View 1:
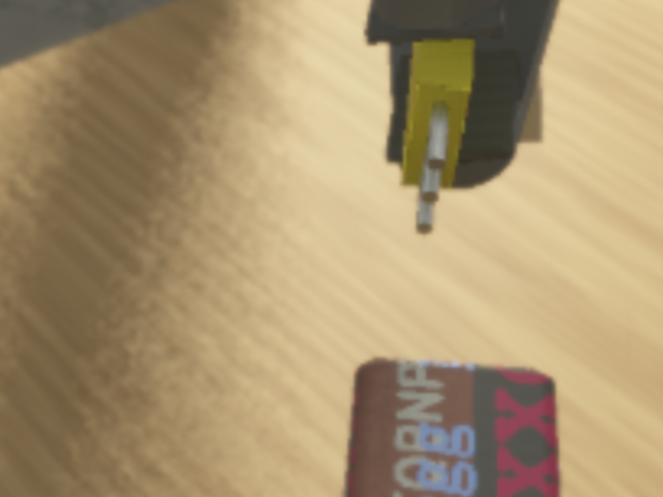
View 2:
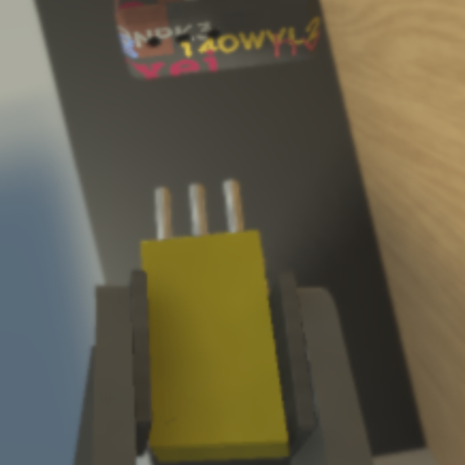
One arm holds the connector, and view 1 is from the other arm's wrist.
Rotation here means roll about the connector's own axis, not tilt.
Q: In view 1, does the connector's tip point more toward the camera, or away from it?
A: toward

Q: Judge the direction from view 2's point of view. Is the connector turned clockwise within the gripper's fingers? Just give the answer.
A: no

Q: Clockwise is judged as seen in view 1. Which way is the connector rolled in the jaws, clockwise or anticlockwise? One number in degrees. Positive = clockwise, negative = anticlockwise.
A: 13

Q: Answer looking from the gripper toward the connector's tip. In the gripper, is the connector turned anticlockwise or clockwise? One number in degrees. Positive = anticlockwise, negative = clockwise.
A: 13

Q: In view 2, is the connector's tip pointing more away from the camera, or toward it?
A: away
